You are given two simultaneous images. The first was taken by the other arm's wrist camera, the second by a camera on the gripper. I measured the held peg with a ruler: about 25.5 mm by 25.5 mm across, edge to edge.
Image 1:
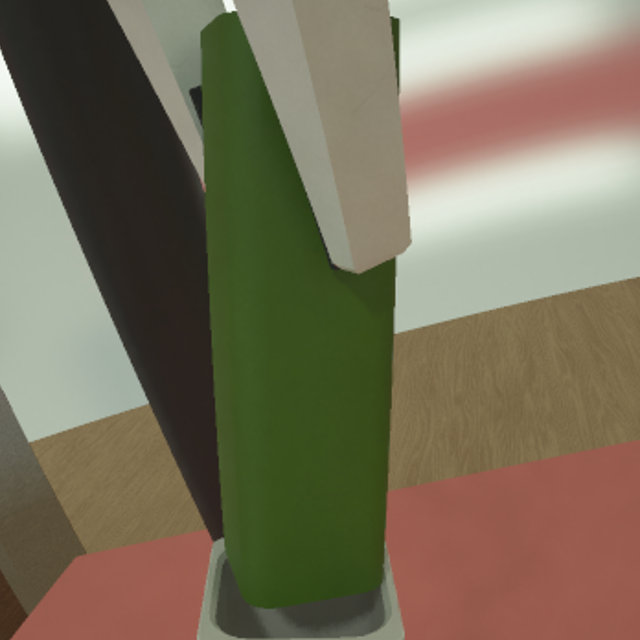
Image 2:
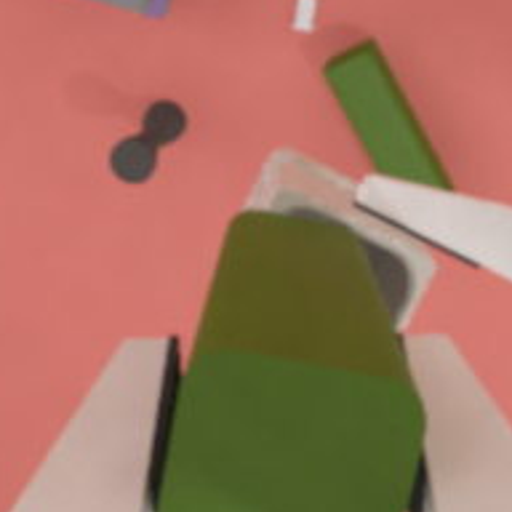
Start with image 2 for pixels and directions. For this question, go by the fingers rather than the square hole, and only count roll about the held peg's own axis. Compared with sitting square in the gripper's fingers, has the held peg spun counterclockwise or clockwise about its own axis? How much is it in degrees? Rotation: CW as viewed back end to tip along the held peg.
11.9 degrees clockwise

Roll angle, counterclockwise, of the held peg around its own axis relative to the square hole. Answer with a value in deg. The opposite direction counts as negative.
15.1

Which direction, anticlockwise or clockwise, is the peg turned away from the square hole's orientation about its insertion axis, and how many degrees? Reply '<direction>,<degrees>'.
anticlockwise,15.1

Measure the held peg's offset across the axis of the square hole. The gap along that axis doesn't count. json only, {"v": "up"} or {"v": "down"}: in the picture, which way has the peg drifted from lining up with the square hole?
{"v": "up"}

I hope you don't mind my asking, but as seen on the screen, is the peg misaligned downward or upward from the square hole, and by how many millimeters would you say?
Upward, 3.5 mm
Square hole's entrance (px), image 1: (299, 584)
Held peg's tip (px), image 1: (301, 561)
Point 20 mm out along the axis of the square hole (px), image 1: (298, 482)
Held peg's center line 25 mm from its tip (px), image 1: (299, 436)
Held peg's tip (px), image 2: (285, 283)
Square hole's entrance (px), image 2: (319, 301)
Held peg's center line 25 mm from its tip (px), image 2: (286, 317)
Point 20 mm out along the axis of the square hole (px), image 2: (323, 329)
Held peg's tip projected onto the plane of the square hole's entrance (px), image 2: (285, 283)
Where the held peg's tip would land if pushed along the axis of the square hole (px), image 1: (301, 562)
